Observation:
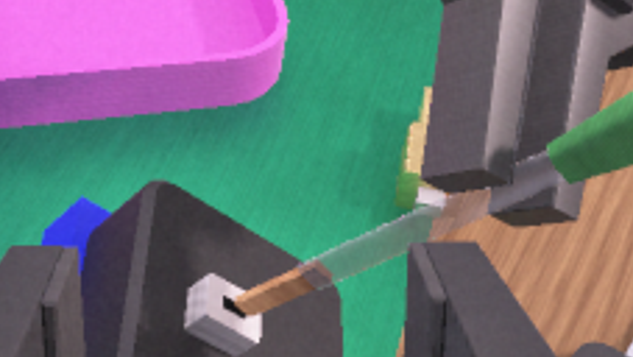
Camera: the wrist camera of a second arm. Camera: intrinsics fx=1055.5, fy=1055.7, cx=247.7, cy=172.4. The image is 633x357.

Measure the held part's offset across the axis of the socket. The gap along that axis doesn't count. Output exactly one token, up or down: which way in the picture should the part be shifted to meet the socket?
up
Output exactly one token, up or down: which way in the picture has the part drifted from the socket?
down
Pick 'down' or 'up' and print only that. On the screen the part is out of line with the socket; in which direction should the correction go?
up
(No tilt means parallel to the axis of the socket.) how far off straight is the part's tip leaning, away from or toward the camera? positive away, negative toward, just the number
-3.9°
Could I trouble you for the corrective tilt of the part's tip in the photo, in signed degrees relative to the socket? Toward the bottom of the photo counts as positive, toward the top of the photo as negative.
+8.5°
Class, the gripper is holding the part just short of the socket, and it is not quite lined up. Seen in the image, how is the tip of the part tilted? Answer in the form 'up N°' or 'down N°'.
up 8.5°
